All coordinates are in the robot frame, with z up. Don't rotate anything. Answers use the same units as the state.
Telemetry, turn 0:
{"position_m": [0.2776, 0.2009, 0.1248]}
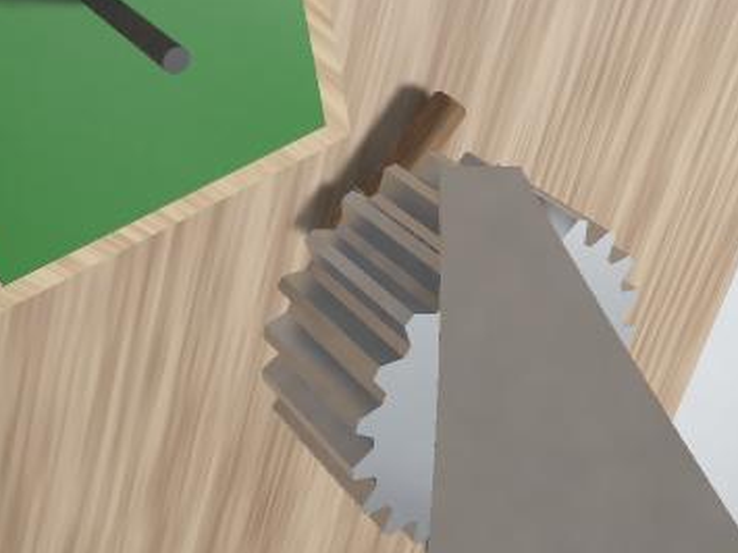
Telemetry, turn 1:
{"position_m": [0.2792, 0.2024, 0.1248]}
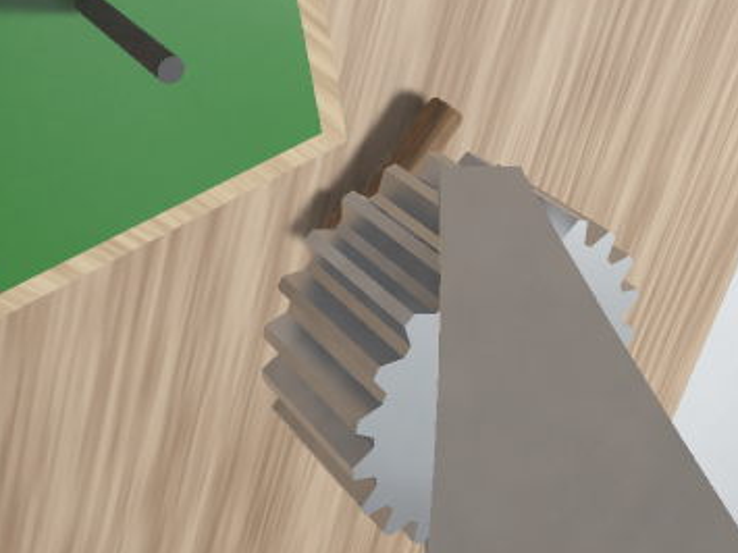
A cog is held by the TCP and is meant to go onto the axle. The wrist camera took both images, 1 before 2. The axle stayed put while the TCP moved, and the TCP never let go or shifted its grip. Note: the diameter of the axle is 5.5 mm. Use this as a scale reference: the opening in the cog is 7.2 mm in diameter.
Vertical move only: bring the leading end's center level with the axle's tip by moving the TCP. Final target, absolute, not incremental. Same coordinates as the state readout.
[0.2792, 0.2024, 0.0519]

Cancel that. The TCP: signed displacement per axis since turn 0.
[0.0016, 0.0015, 0.0000]
